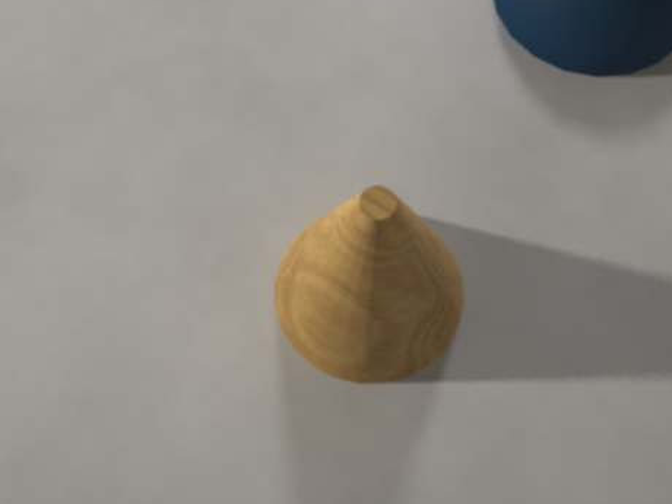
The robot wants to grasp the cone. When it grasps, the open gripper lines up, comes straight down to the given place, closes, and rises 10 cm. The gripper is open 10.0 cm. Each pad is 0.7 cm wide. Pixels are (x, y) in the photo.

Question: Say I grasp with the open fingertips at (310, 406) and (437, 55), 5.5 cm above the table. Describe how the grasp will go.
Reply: It's held firmly, and lifts cleanly.
